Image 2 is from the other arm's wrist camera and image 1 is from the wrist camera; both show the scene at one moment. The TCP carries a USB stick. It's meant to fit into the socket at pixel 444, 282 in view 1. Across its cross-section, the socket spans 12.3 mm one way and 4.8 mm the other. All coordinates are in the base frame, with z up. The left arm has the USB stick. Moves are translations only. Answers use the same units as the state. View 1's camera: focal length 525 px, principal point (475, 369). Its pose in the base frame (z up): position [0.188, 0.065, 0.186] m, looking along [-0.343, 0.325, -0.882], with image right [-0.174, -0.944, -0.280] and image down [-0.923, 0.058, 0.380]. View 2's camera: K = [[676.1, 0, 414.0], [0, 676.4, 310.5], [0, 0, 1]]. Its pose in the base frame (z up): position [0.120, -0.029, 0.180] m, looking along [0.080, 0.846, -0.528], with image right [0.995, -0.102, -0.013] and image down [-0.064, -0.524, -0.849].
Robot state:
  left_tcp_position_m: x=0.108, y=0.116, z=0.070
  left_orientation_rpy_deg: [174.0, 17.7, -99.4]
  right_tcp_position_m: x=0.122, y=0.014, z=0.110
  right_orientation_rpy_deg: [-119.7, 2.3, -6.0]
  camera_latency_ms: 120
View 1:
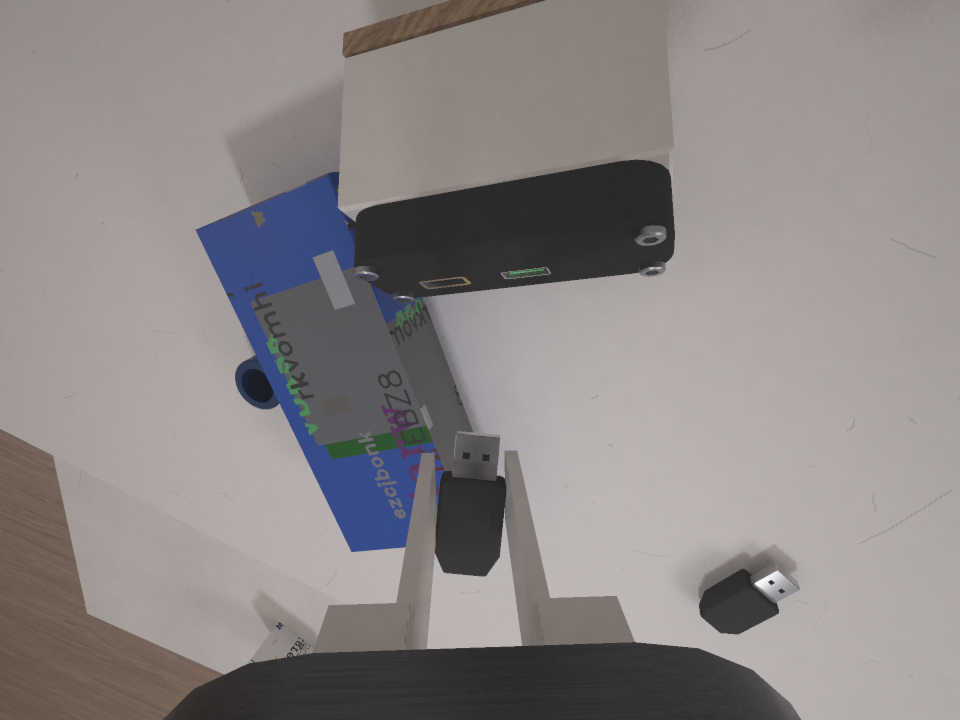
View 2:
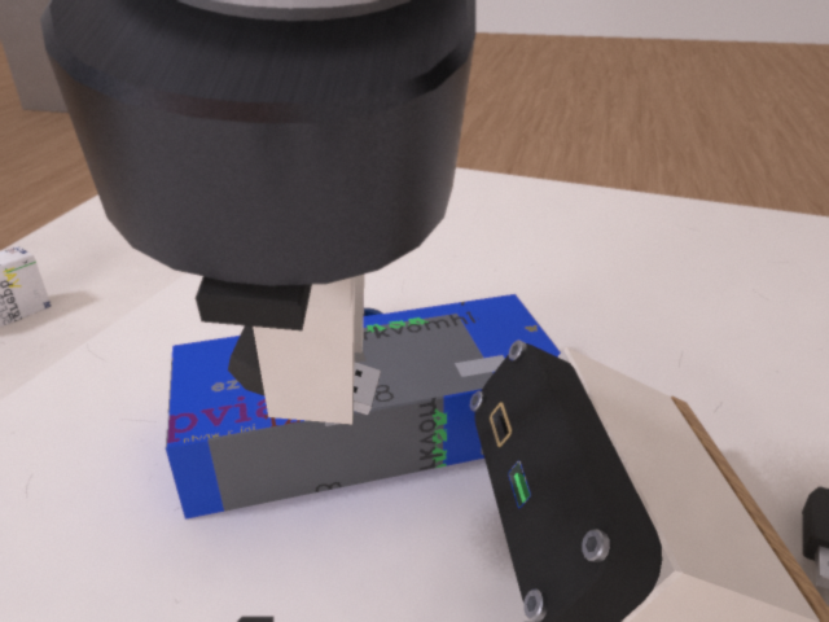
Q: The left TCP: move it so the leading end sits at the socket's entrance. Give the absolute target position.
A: x=0.145, y=0.126, z=0.046
